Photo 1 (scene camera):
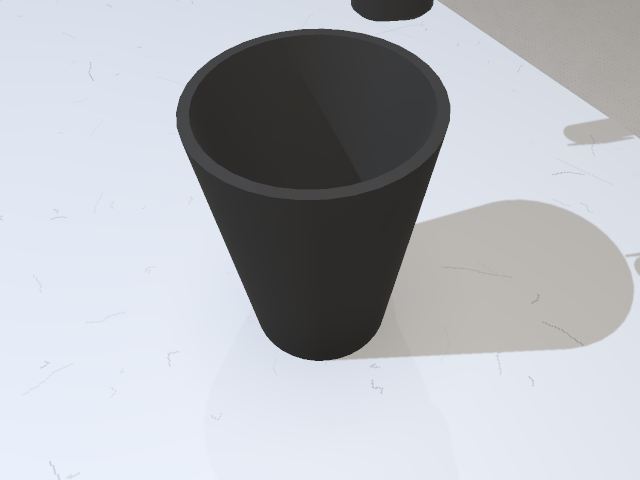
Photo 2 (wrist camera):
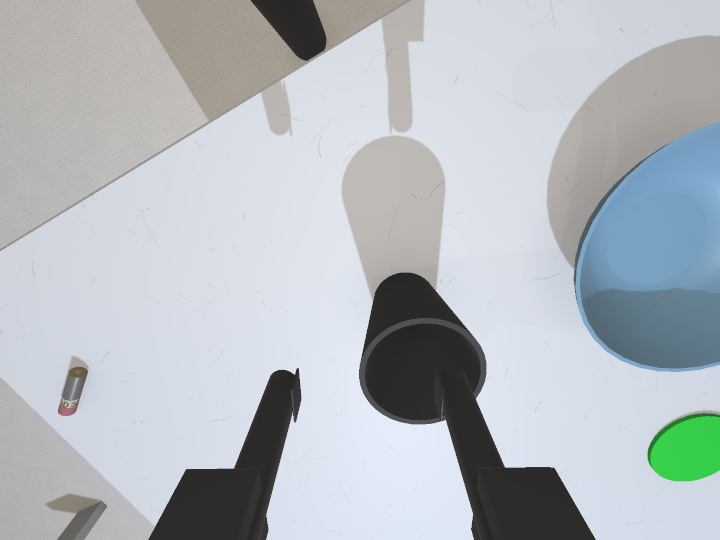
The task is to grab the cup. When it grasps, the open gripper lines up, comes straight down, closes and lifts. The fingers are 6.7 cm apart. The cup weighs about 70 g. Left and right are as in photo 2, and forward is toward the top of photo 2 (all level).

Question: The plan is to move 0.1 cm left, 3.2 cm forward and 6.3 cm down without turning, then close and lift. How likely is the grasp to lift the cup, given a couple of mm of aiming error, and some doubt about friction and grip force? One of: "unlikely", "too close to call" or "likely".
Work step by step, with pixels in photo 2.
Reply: Open fingertips: (312, 278) and (418, 276)
Their height above the table: 7.1 cm
Way in: clear.
Between the pads: nothing. They close 0.3 cm to the side of it.
Answer: unlikely

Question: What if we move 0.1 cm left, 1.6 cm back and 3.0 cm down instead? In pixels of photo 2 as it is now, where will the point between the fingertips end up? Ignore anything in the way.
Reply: (364, 372)

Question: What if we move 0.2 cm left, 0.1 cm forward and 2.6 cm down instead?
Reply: (363, 351)
